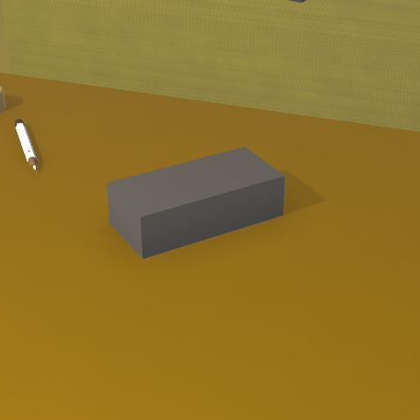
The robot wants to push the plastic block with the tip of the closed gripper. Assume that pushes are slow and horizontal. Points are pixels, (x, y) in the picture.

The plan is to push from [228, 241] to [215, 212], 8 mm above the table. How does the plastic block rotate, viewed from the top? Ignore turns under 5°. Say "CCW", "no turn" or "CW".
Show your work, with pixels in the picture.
In the picture, it goes mostly up.
The center of mass is at [196, 199]. Projected to the push's height, it's at [196, 211].
The push's line passes right of the center of mass.
Pushing up, right of the center of mass, turns it counterclockwise.
Answer: CCW
